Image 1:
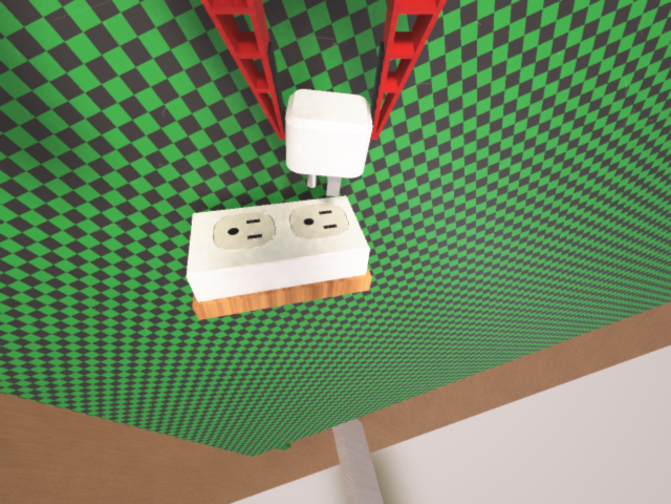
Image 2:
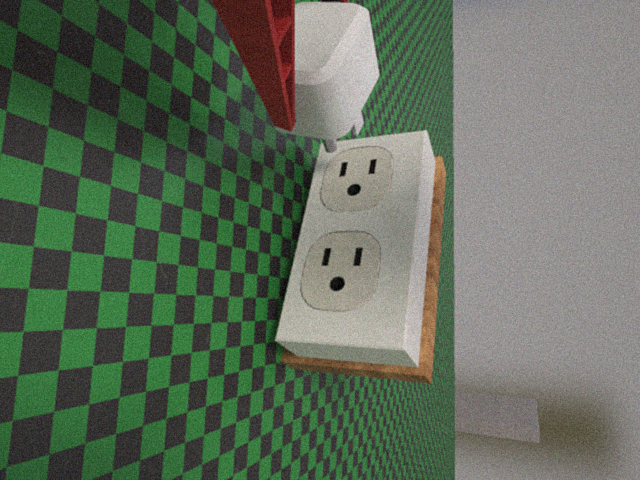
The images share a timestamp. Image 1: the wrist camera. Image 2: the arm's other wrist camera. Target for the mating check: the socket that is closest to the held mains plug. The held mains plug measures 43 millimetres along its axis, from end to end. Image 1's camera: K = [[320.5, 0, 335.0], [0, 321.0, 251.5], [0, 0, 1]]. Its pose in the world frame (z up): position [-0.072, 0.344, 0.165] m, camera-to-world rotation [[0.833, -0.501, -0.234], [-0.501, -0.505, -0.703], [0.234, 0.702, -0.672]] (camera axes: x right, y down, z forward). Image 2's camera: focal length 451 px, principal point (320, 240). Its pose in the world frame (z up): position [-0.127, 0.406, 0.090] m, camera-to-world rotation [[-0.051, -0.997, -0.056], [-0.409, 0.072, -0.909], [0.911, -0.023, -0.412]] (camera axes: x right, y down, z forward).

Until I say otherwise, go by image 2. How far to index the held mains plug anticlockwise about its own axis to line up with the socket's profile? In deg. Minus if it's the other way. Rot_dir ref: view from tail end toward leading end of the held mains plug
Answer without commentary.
13.7

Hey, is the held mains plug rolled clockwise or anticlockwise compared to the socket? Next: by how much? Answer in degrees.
Clockwise, 13.7°

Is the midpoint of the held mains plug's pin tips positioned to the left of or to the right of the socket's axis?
Right

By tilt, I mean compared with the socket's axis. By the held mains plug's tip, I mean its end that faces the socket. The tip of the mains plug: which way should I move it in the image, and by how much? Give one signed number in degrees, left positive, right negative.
-7.5°

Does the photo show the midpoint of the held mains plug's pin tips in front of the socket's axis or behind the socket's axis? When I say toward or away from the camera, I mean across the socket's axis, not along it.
Behind

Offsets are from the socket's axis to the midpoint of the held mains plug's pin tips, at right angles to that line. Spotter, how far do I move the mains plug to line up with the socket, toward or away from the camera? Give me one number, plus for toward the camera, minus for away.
+2 mm
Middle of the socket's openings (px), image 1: (319, 220)
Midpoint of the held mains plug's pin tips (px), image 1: (322, 186)
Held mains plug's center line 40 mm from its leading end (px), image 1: (329, 113)
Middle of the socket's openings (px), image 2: (356, 178)
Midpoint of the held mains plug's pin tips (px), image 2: (338, 137)
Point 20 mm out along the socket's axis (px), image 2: (339, 146)
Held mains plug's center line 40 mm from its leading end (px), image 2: (309, 43)
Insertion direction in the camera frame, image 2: [0.37, 0.48, 0.79]
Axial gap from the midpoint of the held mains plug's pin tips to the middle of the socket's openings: 23 mm
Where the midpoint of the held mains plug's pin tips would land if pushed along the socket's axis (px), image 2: (356, 173)
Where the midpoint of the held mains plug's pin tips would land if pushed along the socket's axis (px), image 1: (322, 219)

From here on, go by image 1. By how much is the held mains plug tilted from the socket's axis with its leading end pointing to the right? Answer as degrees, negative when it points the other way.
-3.8

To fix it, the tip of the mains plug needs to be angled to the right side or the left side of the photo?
It needs to be angled to the right side.
